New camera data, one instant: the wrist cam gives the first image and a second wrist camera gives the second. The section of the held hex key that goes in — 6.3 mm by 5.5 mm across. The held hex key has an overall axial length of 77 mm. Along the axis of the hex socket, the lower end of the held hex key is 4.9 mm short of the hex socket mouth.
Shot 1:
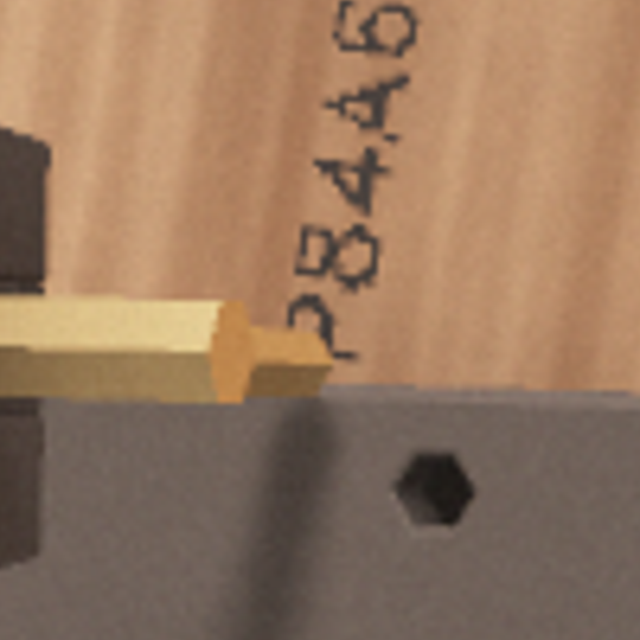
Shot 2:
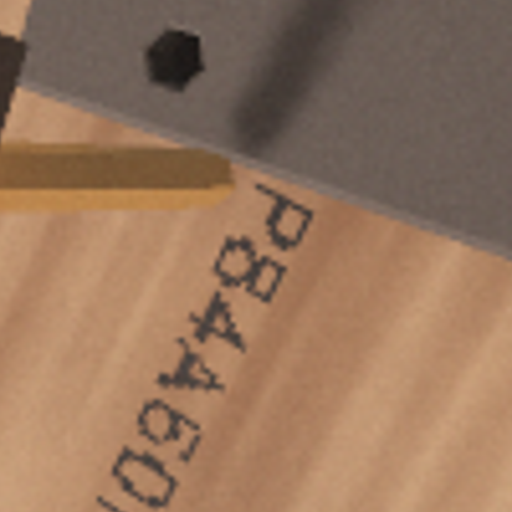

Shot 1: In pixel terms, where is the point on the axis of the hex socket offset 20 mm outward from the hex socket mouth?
(343, 502)
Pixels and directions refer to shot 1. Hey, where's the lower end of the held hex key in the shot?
(300, 364)
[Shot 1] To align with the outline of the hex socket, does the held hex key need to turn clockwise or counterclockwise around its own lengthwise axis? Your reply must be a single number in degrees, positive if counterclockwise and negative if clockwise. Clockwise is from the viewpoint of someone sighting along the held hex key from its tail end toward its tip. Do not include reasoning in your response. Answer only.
0
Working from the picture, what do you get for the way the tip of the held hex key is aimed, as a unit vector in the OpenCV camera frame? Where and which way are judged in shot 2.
[0.55, 0.02, 0.83]
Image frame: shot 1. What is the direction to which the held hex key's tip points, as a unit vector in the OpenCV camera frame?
[0.54, 0.03, 0.84]
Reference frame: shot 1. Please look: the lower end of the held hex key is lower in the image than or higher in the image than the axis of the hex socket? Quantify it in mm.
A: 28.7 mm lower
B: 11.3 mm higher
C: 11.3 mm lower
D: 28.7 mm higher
B
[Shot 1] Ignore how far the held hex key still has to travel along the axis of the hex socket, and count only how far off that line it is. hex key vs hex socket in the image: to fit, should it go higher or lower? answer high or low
low
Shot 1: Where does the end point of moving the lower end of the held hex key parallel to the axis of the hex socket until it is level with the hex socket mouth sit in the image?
(322, 364)
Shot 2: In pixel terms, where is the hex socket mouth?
(174, 57)
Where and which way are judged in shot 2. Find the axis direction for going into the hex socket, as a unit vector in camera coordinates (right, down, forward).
[0.55, 0.02, 0.84]
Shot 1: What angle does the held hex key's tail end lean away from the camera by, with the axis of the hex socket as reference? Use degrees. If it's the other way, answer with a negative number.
0
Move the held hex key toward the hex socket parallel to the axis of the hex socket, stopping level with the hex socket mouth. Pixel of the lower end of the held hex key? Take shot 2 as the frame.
(227, 178)
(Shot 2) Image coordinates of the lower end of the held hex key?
(209, 178)
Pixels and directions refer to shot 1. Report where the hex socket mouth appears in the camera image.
(432, 493)
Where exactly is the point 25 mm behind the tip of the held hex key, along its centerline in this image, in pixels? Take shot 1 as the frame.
(175, 358)
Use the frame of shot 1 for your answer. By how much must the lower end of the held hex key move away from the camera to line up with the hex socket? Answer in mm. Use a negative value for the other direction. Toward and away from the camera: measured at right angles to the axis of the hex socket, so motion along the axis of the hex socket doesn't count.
-9.2
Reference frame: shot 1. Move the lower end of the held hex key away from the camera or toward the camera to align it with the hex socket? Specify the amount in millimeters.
9.2 mm toward
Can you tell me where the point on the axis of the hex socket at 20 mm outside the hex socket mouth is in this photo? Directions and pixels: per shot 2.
(95, 45)
